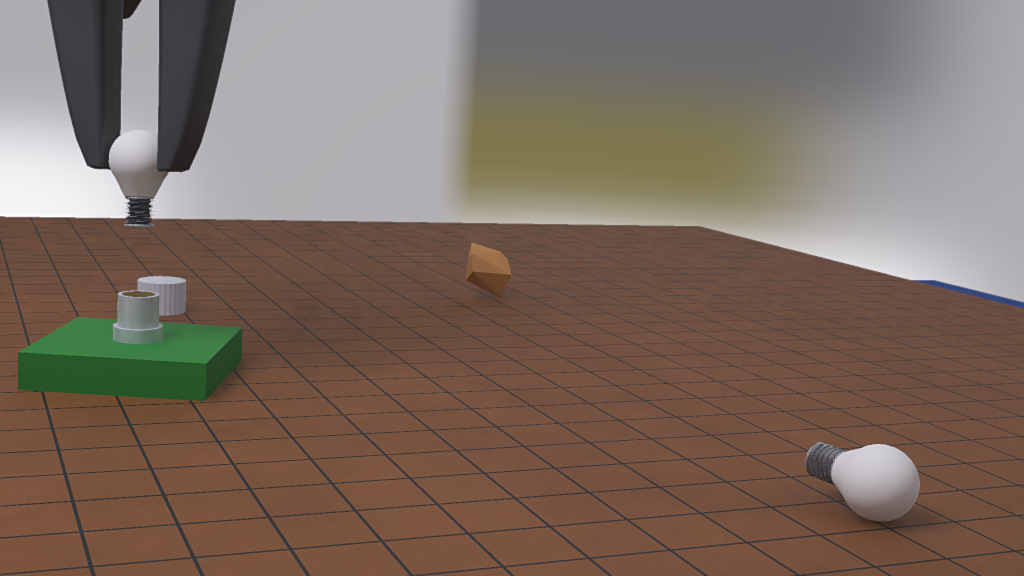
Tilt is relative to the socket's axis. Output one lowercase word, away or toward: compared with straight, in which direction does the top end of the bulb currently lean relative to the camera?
away
